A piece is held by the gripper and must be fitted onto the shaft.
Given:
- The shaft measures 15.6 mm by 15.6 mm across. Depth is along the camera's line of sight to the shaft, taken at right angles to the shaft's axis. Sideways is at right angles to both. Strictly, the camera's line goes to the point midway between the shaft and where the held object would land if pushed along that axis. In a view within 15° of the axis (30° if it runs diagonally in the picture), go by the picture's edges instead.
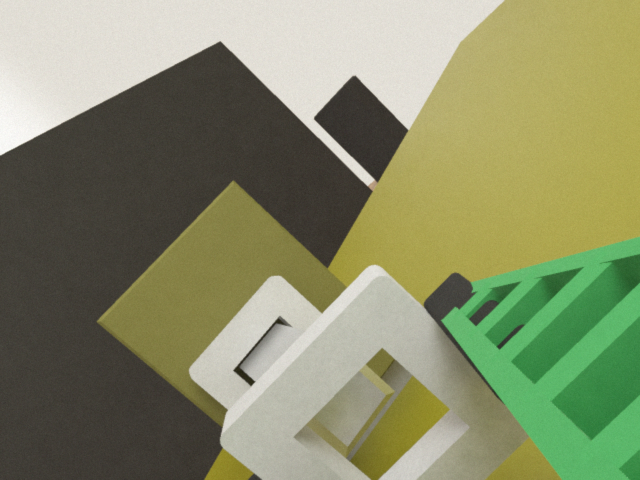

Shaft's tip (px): (344, 400)
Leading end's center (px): (374, 409)
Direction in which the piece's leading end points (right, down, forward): [-0.06, -0.17, 0.98]
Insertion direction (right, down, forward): [-0.29, 0.10, 0.95]
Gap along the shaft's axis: 10.2 mm
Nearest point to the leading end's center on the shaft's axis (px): (365, 412)
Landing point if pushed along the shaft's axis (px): (352, 397)
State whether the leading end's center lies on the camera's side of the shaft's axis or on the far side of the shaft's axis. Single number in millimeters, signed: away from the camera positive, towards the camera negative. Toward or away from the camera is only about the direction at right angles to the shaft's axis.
+1.1
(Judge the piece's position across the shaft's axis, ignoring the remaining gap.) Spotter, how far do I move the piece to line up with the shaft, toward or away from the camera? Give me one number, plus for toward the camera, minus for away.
+1.1 mm
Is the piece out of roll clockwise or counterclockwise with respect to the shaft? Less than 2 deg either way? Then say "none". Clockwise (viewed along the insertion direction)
none
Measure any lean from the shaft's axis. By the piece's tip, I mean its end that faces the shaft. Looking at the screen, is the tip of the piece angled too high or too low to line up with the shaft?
Too high
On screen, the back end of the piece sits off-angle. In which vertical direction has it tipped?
Down
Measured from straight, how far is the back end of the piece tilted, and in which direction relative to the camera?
4°, toward the camera
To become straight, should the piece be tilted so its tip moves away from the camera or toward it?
It should be tilted so its tip moves toward the camera.
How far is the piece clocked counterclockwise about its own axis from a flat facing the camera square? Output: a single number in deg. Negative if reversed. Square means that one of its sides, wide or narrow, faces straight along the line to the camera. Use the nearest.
+28
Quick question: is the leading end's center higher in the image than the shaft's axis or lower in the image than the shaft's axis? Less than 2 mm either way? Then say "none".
none
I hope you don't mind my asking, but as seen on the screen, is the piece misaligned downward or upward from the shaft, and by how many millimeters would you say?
Upward, 1.2 mm
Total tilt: 21 deg
